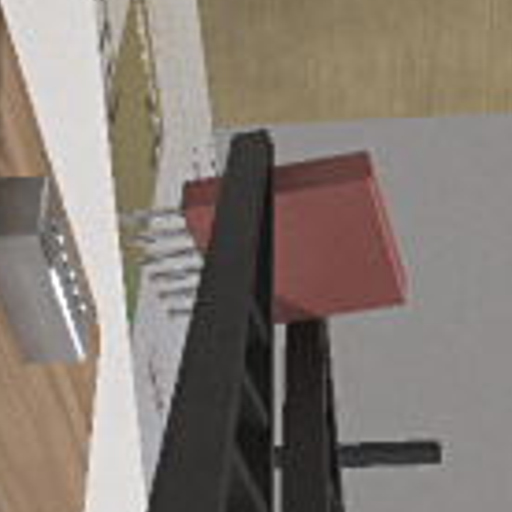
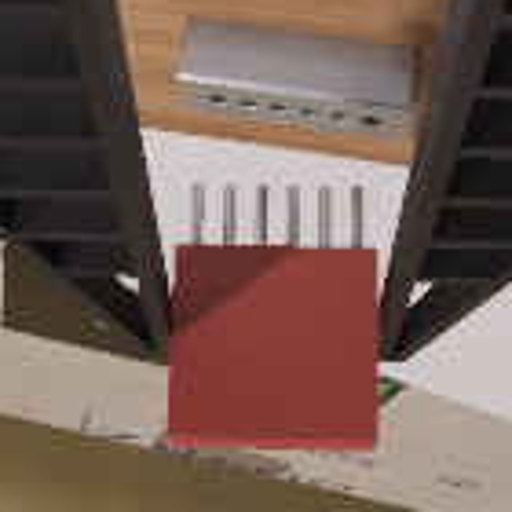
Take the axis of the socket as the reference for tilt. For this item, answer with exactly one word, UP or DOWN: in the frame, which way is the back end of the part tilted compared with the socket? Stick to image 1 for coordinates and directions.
UP

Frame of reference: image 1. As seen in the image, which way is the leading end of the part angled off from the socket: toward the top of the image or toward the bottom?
bottom

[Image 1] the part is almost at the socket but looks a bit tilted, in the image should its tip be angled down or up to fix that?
its tip should be angled up.

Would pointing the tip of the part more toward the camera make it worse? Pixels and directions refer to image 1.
No

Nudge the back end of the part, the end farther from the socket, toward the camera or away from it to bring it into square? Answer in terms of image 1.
Away from it
